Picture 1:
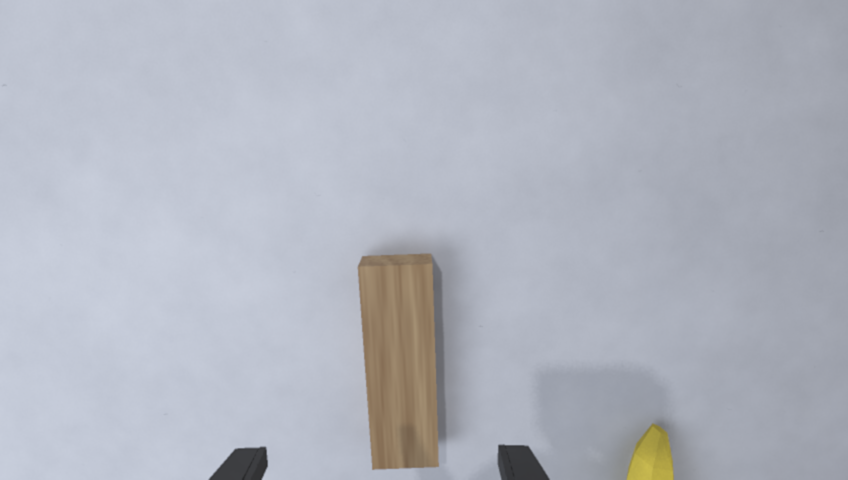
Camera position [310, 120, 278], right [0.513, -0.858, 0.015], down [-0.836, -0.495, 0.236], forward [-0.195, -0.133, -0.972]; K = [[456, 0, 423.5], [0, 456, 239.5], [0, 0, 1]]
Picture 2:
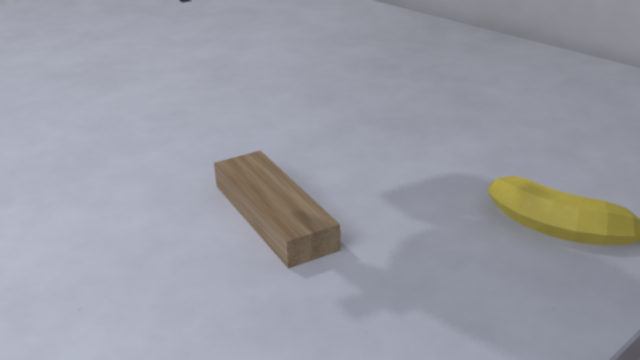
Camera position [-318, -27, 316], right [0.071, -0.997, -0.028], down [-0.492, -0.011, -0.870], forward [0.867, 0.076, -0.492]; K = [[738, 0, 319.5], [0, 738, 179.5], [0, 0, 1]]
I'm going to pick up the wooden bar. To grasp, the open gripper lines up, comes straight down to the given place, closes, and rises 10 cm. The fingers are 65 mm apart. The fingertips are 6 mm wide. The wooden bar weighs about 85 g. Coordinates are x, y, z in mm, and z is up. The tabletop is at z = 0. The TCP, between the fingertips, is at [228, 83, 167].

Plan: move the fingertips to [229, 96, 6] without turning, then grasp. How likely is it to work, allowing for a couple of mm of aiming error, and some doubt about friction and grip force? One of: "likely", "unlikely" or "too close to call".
likely
